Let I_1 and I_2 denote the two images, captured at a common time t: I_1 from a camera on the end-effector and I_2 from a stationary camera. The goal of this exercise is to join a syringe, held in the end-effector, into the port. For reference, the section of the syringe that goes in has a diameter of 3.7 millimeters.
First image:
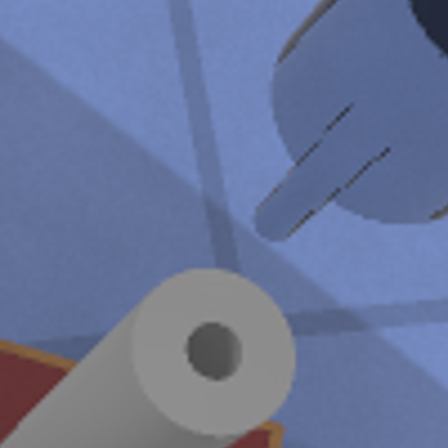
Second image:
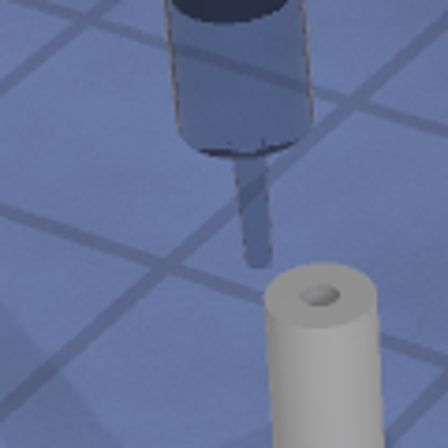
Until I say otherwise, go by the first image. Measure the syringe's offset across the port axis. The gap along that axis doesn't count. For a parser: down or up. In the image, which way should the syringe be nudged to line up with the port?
down
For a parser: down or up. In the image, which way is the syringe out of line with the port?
up
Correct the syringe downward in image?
Yes
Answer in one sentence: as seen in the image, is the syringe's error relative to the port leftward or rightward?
Its error is rightward.
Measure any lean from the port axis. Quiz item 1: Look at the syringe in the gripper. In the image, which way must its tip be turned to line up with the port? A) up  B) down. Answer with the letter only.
A
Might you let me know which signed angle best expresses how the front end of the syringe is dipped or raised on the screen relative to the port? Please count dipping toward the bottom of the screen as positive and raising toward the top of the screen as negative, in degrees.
+2°
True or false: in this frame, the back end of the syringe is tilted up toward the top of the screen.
True
